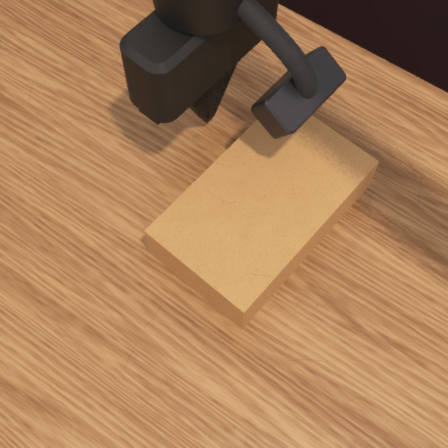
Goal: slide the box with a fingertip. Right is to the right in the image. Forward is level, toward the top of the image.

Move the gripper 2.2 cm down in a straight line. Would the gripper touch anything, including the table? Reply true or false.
true
